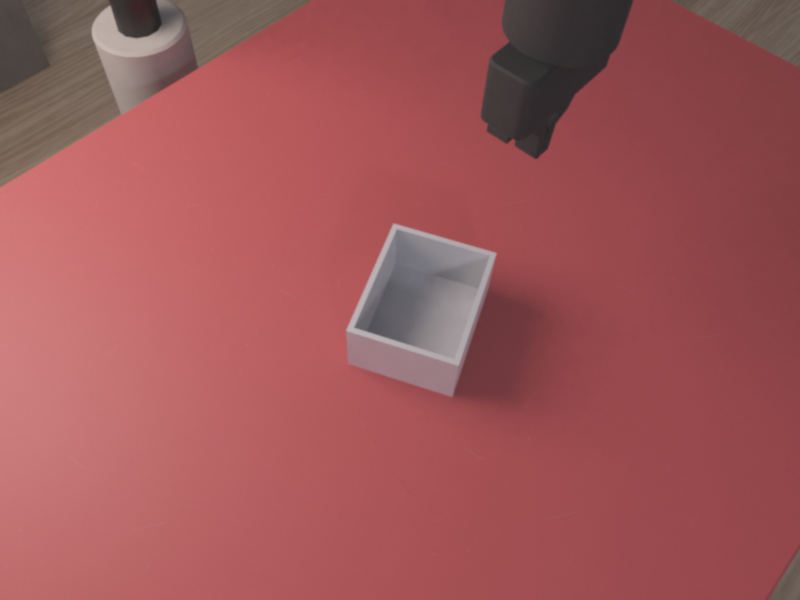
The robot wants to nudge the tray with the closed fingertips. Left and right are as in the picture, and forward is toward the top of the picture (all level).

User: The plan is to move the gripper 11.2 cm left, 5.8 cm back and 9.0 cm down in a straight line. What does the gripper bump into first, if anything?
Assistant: The tray
